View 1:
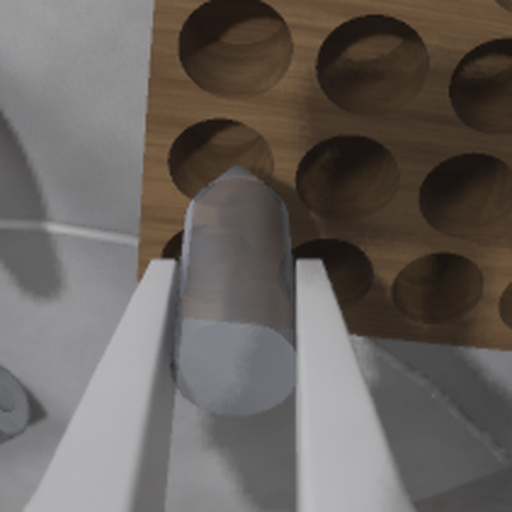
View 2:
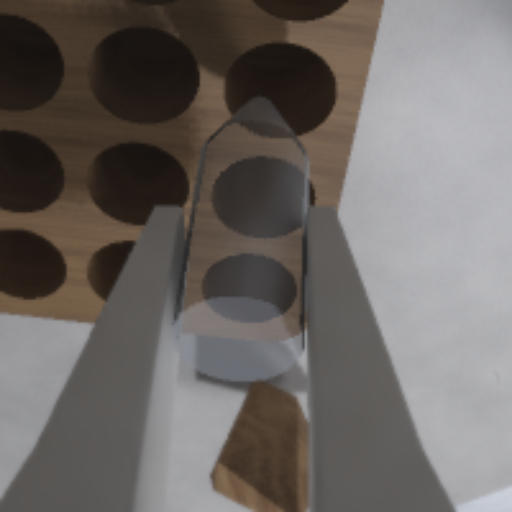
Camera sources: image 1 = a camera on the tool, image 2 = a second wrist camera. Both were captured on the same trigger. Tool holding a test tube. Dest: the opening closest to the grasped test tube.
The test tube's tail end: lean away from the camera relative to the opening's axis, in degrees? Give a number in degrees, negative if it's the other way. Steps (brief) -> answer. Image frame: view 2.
Tip at [259, 106]
50 mm back along its center line: [242, 289]
If it were straight, that would be at [251, 276]
The difference has a component of 14.1 px away from the camera
At about 4.54 px/mm, that's 14.1 / 4.54 = 3.1 mm
Its tail end leans asin(3.1 / 50) = 4° that way, so its tip points towards the camera
Final answer: 4
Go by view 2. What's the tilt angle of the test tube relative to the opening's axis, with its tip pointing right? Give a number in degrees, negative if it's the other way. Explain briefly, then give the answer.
Tip at [259, 106]
50 mm back along its center line: [242, 289]
If it were straight, that would be at [251, 276]
The difference has a component of 8.7 px left
At about 6.24 px/mm, that's 8.7 / 6.24 = 1.4 mm
Its tail end leans asin(1.4 / 50) = 2° that way, so its tip points right
Final answer: 2
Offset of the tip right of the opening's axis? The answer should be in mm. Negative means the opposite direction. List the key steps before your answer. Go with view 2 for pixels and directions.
Tip at [259, 106], opening at [280, 92]
Gap along the axis ≈ 5.2 mm
Pushed straight in, it lands at [260, 93]
Its miss has a component of 19.6 px left
Scale that way ≈ 4.86 px/mm
Offset = 19.6 / 4.86 = 4.0 mm
Final answer: -4.0
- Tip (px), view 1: [238, 176]
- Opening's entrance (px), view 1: [220, 164]
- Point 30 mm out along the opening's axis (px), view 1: [212, 249]
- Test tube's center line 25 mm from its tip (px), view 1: [236, 242]
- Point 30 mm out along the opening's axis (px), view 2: [278, 179]
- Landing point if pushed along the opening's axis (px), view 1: [239, 163]
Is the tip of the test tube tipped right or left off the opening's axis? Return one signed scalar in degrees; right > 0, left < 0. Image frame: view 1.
-1
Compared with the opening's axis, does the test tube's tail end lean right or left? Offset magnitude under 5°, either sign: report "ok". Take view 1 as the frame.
ok
